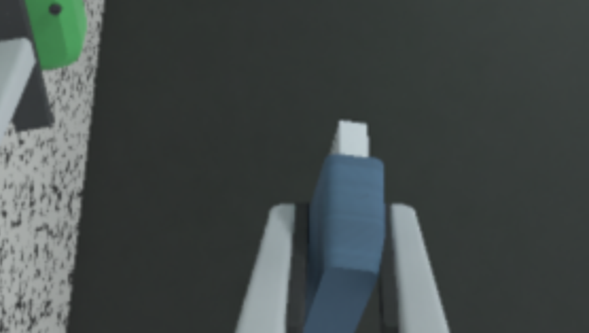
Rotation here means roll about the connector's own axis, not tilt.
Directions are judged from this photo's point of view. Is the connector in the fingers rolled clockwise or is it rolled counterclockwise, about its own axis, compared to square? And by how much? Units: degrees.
Clockwise, 11 degrees
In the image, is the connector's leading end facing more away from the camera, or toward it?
Away
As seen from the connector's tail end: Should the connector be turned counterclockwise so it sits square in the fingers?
Yes
